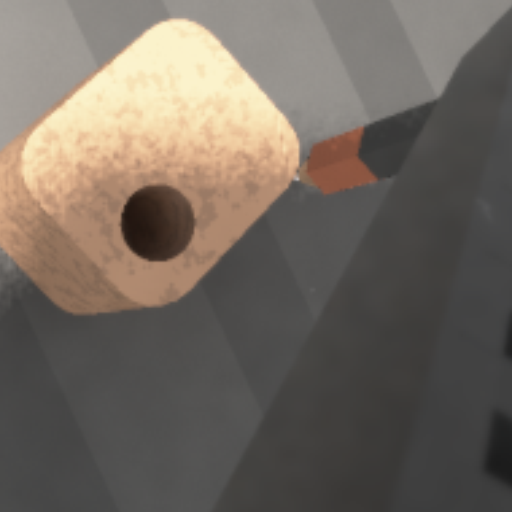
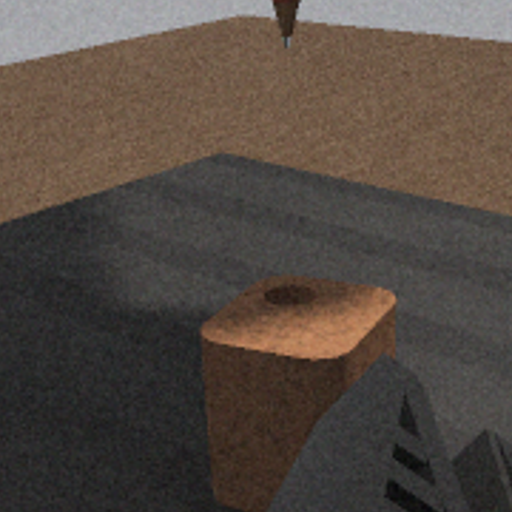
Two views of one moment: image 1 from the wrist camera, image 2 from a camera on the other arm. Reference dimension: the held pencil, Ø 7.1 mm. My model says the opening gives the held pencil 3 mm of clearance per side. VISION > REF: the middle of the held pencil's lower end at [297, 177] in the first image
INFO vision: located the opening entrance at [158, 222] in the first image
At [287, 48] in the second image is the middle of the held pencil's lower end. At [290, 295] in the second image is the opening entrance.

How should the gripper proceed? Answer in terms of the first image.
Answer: It's lined up and straight, so slide it straight in.
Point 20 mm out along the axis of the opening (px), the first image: [199, 210]
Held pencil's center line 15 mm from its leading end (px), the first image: [349, 160]
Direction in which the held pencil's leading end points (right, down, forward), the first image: [-0.47, 0.26, 0.84]
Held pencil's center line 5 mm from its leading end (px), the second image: [286, 24]
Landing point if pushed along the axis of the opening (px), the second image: [295, 294]
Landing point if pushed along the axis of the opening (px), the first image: [151, 223]
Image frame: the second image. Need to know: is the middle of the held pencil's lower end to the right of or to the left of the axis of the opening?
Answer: Right
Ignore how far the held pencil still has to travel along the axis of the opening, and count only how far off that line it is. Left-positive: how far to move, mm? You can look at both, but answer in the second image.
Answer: 1.2 mm
